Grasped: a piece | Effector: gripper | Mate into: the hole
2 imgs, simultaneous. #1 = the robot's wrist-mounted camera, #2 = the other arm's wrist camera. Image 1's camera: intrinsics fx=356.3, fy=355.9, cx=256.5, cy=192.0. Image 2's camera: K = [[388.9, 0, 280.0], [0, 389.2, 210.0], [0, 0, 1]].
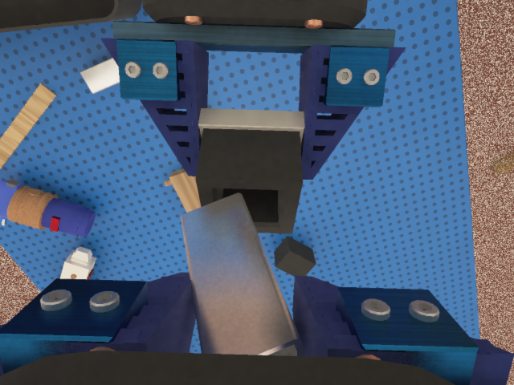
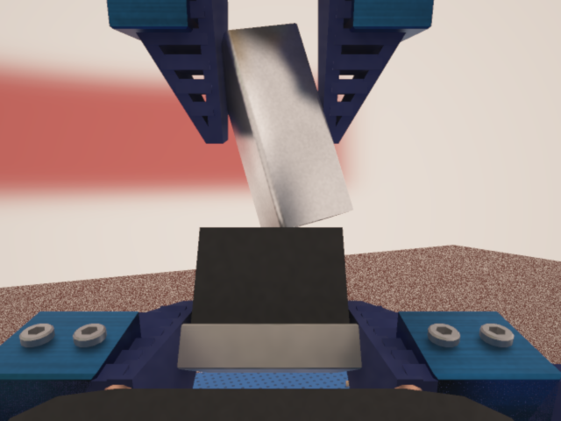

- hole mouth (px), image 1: x=249, y=209
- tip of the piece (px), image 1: x=220, y=226
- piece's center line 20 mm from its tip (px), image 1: x=233, y=272
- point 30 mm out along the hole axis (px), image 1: x=245, y=298
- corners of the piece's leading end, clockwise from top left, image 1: x=179, y=215, x=240, y=191, x=257, y=235, x=202, y=257
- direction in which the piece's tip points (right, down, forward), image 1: [-0.26, -0.56, 0.78]
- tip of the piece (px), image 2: x=306, y=224
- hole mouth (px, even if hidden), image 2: x=272, y=249
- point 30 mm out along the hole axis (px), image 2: x=273, y=150
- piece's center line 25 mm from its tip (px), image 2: x=280, y=135
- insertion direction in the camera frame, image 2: [0.00, 0.92, -0.40]
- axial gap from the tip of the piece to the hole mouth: 6.9 mm
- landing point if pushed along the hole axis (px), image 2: x=306, y=248
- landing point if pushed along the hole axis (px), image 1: x=222, y=208
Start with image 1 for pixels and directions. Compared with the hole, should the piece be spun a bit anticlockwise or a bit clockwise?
clockwise
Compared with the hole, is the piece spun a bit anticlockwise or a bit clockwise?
anticlockwise
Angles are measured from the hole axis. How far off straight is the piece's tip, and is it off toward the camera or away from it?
20.7°, away from the camera
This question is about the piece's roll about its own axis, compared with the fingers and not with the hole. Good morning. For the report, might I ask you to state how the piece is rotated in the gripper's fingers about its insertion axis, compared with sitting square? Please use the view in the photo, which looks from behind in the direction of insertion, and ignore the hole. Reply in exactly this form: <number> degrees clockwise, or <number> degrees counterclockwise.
16.8 degrees counterclockwise
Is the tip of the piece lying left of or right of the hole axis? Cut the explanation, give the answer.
left
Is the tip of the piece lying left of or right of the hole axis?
left
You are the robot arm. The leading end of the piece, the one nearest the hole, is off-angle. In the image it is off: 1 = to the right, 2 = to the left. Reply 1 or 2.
2
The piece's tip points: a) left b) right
a
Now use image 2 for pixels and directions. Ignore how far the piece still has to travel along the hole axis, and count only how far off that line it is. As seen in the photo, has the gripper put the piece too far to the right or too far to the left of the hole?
It has put it too far to the right.
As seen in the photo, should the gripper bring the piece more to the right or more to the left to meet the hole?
It should bring it more to the left.
